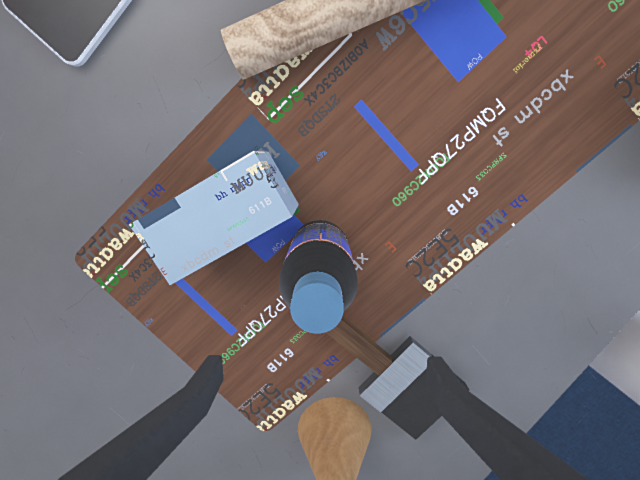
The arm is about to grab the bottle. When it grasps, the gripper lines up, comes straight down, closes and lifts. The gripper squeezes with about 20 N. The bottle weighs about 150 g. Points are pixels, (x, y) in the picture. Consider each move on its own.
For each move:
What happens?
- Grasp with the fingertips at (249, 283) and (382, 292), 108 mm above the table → It's held firmly, and lifts cleanly.
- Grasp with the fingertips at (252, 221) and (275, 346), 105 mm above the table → The fingers miss it, and close on air.
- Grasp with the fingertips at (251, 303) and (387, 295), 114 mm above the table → It's held firmly, and lifts cleanly.
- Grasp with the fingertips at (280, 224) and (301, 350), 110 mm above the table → It slips out as the fingers close.
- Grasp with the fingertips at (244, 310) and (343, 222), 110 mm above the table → A finger catches its edge, and pushes it aside.
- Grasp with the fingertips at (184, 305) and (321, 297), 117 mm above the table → A finger hits the bottle on the way in.
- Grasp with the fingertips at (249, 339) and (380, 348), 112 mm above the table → The fingers miss it, and close on air.
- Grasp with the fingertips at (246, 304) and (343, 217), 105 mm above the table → It slips out as the fingers close.
